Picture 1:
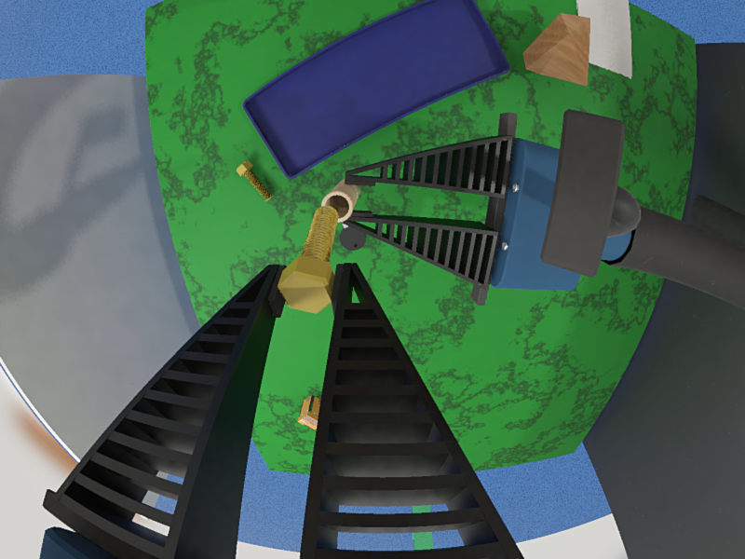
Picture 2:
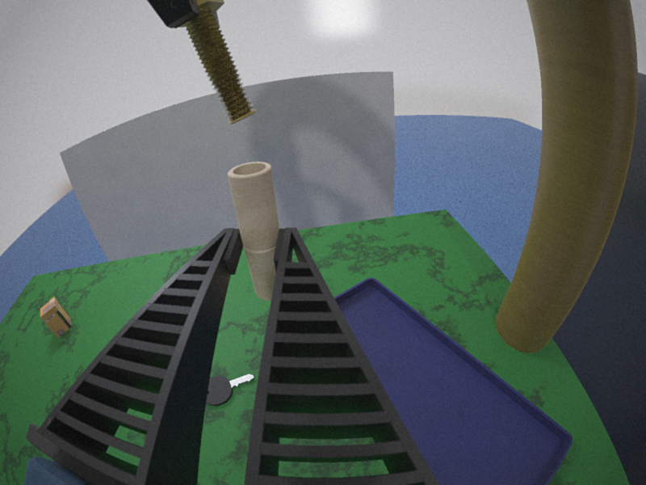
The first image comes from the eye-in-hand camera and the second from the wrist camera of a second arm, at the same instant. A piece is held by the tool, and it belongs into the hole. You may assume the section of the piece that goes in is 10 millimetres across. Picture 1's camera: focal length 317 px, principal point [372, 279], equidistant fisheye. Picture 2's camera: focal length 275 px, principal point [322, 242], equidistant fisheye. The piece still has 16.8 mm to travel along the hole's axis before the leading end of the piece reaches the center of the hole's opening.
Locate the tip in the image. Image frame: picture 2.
[243, 118]
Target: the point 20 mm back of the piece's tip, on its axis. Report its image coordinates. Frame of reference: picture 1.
[319, 243]
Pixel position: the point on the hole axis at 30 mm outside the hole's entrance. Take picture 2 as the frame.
[237, 78]
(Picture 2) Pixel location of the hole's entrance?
[249, 168]
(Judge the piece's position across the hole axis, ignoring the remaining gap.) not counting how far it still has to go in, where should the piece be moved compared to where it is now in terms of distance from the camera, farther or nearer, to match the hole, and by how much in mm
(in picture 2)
nearer, 2.1 mm
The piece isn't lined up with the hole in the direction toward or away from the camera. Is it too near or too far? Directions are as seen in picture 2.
Too far
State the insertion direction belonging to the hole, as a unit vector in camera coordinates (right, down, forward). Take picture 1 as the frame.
[0.02, -0.41, 0.91]
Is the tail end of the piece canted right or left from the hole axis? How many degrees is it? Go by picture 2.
17 deg left
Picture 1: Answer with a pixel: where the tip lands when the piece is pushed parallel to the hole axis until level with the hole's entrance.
[332, 207]
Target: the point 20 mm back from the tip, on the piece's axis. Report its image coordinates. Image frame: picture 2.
[218, 63]
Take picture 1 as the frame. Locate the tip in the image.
[326, 215]
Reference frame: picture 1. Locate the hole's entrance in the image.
[337, 206]
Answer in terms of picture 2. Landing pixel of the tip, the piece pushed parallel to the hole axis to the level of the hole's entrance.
[249, 166]
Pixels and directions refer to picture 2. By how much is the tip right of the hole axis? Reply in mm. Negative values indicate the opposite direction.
+0.2
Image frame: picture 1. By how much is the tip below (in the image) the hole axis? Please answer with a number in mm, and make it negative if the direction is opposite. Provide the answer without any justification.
+0.2
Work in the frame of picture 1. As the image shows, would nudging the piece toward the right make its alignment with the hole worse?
No
